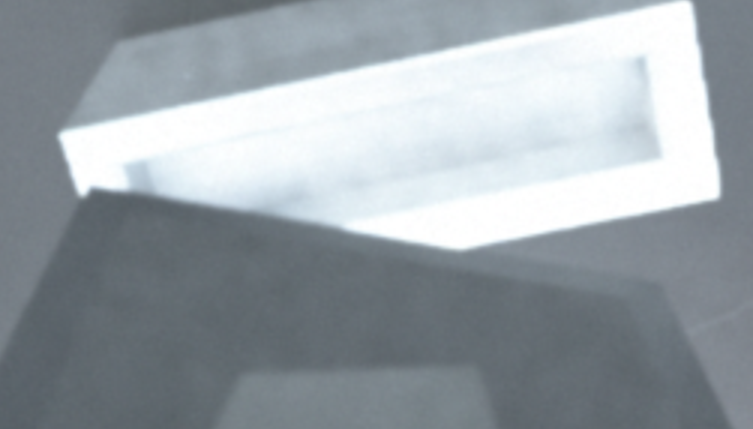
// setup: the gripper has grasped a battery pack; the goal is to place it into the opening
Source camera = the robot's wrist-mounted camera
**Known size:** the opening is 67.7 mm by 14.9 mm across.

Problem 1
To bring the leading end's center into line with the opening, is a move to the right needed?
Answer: Yes
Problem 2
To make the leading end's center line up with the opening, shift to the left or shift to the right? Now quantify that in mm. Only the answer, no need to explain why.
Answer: 3 mm right
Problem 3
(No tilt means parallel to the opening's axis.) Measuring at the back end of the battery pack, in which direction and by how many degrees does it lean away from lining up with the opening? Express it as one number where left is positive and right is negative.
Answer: -2°
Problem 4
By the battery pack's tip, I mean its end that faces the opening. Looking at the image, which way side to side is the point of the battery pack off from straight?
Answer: Left
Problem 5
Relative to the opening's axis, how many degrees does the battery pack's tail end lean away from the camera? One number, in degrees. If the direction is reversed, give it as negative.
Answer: -3
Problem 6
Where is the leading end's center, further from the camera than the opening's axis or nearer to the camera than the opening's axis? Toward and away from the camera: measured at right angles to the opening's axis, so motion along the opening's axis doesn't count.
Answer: Further
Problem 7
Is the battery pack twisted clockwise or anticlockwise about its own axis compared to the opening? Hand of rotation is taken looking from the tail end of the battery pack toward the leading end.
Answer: Clockwise
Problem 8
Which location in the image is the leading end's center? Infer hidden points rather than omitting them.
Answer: (370, 274)
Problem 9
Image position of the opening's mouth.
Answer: (392, 167)
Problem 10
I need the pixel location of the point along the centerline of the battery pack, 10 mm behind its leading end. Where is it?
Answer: (372, 325)
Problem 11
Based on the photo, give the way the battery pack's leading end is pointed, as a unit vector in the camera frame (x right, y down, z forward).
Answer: [-0.03, -0.25, 0.97]
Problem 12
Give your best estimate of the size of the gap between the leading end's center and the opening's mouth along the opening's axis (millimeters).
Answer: 21
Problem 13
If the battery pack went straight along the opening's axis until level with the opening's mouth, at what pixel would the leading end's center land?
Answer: (372, 182)
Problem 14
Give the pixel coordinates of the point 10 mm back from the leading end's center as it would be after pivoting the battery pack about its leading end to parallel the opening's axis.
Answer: (369, 329)
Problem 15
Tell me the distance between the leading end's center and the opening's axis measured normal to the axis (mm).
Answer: 3
